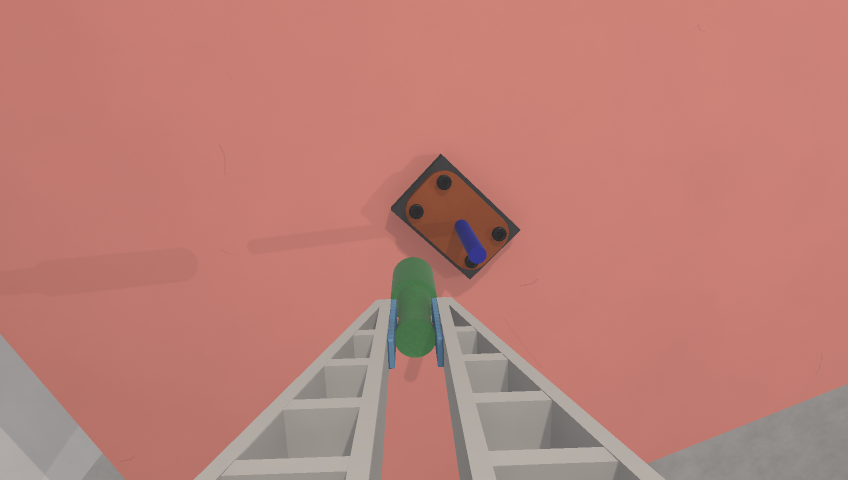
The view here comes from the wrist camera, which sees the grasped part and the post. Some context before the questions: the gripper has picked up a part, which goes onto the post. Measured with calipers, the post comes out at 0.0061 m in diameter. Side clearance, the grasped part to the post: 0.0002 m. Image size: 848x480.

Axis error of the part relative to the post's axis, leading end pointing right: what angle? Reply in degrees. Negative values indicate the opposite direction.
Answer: +1
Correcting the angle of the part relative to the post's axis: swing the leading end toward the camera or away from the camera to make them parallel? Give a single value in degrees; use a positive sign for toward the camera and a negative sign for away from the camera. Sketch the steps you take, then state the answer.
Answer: Leading end at [413, 276]
30 mm back along its center line: [414, 312]
If it were straight, that would be at [419, 318]
The difference has a component of 6.7 px toward the camera
At about 3.3 px/mm, that's 6.7 / 3.3 = 2.0 mm
Its back end leans asin(2.0 / 30) = 4° that way, so its leading end points away from the camera
So: +4
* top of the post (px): [477, 255]
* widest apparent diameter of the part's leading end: 40 px
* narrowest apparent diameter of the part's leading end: 38 px
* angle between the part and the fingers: 2°
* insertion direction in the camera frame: [-0.06, -0.30, 0.95]
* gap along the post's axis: 2.8 mm
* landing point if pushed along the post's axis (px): [412, 273]
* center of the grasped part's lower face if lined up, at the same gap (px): [479, 258]
